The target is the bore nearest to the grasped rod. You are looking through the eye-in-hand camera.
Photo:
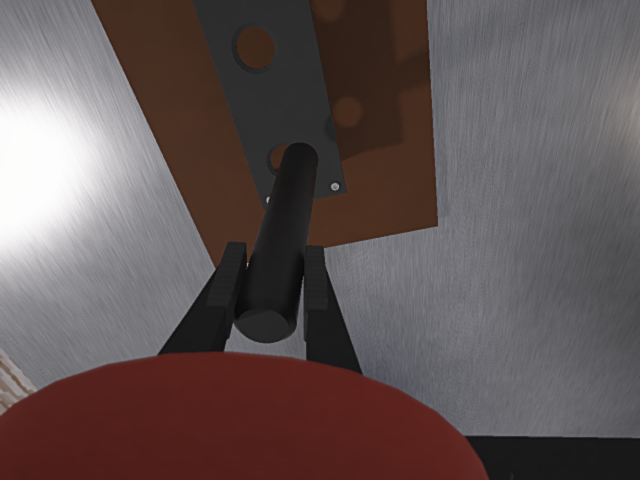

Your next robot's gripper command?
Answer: Tilt the grasped rod's back end 4 degrees to the right and 3 degrees toward the viewer, pivoting on its tip. Shift the grasped rod 7 mm to the left and 9 mm away from the viewer. Then push it straight in.
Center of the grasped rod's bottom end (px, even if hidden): [300, 157]
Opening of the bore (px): [286, 161]
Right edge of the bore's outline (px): [302, 163]
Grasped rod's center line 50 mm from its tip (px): [287, 217]
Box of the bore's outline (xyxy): [270, 145, 302, 176]
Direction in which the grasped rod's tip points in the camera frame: [0.05, -0.59, 0.81]
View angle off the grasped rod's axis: 24 degrees
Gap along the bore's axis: 17 mm
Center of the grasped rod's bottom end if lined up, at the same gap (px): [284, 175]
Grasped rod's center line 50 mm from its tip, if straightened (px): [298, 211]
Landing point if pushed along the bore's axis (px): [301, 144]
